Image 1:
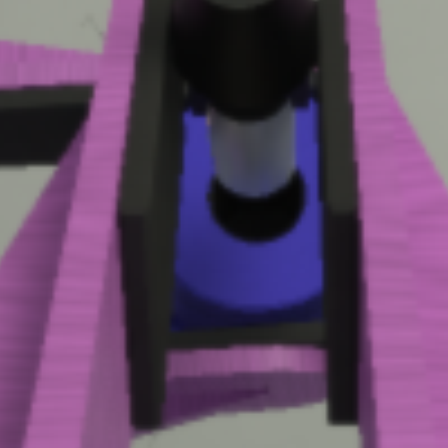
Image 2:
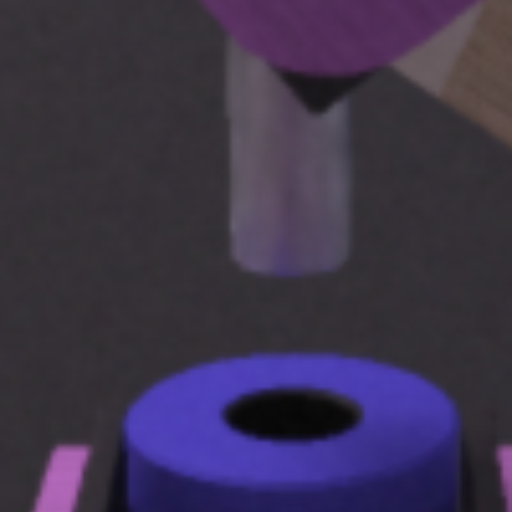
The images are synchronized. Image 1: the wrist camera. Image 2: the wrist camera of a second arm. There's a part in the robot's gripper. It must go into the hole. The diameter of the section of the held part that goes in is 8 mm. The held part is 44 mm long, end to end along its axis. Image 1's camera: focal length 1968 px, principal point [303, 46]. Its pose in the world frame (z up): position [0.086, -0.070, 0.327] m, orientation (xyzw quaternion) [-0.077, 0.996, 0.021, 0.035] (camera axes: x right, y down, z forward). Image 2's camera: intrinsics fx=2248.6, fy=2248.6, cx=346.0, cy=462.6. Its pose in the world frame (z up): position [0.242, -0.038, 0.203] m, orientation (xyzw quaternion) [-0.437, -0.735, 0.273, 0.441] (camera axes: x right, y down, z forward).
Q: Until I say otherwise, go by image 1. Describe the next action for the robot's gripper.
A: It's lined up and straight, so push it straight in.
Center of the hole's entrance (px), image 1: [257, 195]
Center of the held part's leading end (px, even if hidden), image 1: [254, 157]
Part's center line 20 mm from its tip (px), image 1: [248, 80]
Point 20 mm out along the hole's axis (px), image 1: [252, 127]
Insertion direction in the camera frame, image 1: [0.00, 0.38, 0.92]
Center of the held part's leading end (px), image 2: [291, 256]
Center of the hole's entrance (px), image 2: [292, 413]
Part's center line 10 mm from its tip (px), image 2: [289, 113]
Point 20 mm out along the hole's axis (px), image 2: [289, 137]
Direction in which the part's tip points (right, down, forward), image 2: [0.00, 0.91, 0.41]
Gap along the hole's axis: 11.6 mm
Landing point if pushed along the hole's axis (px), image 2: [292, 413]
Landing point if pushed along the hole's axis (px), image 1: [257, 195]
